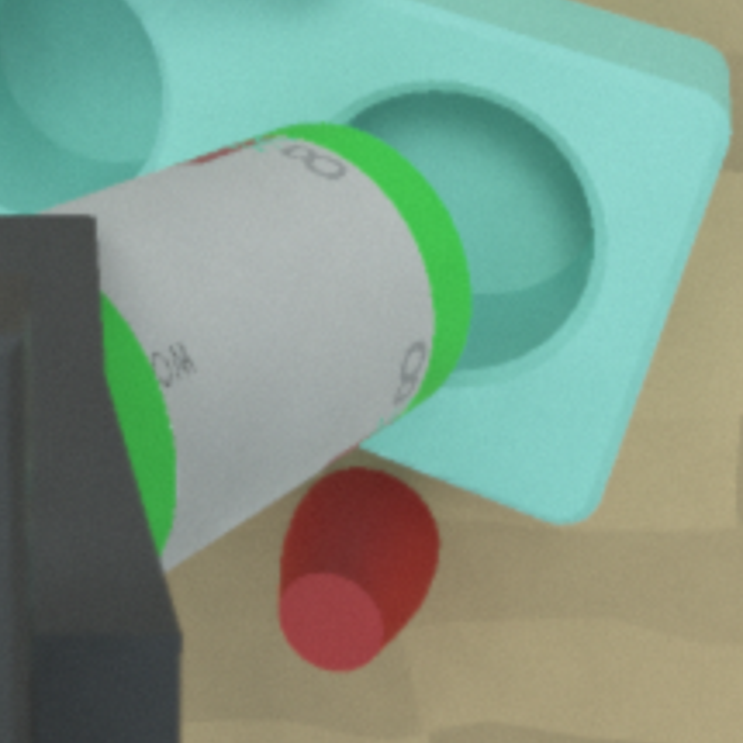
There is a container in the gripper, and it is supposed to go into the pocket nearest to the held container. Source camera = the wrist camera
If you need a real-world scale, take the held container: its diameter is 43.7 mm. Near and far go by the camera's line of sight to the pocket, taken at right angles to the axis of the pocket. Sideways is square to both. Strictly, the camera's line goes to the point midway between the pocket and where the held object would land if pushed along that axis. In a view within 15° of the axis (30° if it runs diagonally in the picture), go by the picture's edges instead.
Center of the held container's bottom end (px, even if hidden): (340, 267)
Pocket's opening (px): (441, 236)
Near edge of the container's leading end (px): (396, 158)
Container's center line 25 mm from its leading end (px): (240, 316)
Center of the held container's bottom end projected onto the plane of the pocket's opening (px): (367, 227)
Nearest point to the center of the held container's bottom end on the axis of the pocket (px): (419, 278)
